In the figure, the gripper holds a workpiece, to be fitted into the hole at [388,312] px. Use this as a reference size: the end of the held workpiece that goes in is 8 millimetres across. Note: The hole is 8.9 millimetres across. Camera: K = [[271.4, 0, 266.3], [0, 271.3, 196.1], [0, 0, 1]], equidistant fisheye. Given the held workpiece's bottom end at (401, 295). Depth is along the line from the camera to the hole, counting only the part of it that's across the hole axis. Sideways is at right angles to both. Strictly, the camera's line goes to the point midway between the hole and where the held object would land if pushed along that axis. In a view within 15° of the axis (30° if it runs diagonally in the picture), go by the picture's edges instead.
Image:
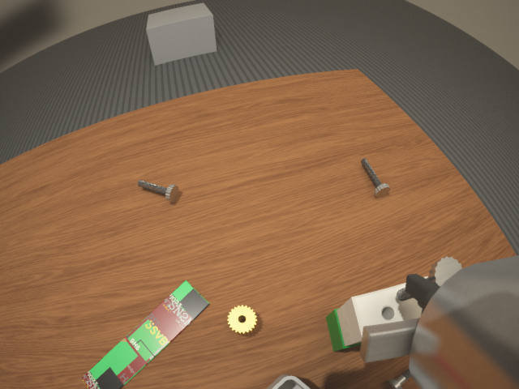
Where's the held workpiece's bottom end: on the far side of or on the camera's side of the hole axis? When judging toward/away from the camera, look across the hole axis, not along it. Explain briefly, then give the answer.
Tip at (401, 295), hole at (388, 312)
Gap along the axis ≈ 8.1 mm
Pushed straight in, it lands at (396, 298)
Its miss has a component of 13.4 px away from the camera
Scale that way ≈ 1.39 px/mm
Offset = 13.4 / 1.39 = 9.6 mm
=> Far side

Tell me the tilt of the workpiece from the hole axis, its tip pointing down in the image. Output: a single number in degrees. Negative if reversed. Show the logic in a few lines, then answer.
Tip at (401, 295)
50 mm back along its center line: (449, 276)
If it were straight, that would be at (444, 263)
The difference has a component of 13.0 px down in the image
At about 2.04 px/mm, that's 13.0 / 2.04 = 6.4 mm
Its rear end leans asin(6.4 / 50) = 7° that way, so its tip points up in the image
=> -7

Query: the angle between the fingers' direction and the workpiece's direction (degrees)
29

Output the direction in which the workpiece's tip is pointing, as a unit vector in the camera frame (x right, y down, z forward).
[-0.03, 0.48, 0.88]

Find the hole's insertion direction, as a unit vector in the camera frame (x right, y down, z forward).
[0.00, 0.59, 0.81]

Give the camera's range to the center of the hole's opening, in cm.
18.0 cm
